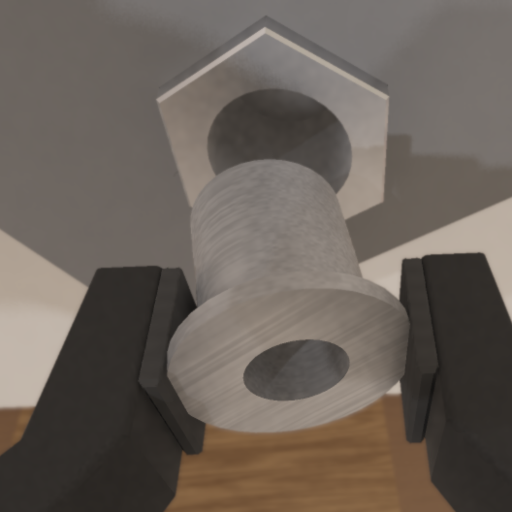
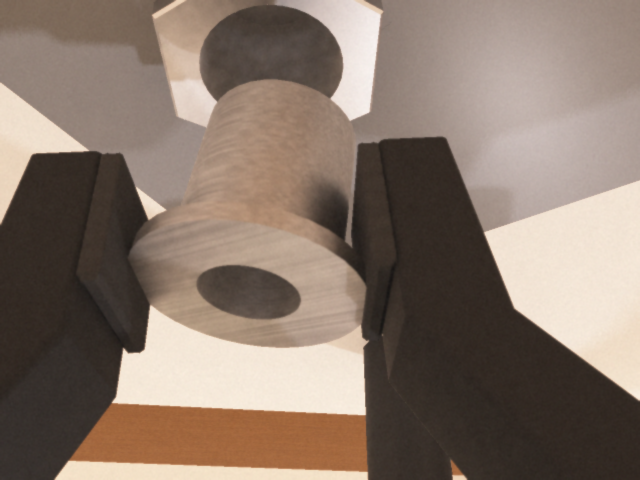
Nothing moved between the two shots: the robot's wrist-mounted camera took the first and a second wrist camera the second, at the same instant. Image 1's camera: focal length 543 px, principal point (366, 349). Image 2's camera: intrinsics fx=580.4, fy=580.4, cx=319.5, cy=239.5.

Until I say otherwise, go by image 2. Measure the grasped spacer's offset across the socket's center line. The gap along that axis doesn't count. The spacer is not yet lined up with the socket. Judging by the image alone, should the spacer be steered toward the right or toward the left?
Toward the left

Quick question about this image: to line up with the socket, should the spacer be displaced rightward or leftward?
It should be displaced leftward.

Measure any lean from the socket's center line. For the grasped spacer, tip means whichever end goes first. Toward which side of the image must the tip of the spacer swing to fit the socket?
Left
